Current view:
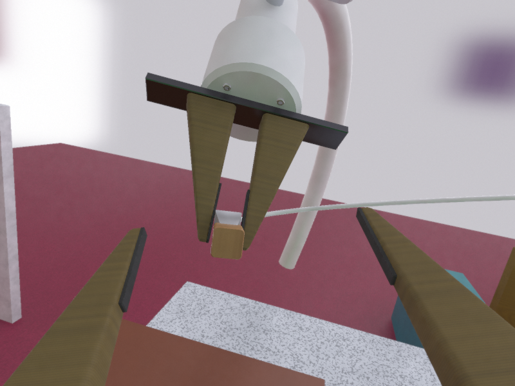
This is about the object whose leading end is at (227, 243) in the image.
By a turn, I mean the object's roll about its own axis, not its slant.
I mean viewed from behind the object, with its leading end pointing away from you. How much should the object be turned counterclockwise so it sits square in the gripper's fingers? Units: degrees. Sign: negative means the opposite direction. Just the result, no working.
6

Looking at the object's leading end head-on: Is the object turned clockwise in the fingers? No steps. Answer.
no

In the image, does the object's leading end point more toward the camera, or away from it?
toward

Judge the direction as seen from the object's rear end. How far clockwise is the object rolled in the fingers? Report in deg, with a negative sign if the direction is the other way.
6

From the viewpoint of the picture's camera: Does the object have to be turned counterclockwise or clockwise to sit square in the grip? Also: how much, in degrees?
6° clockwise
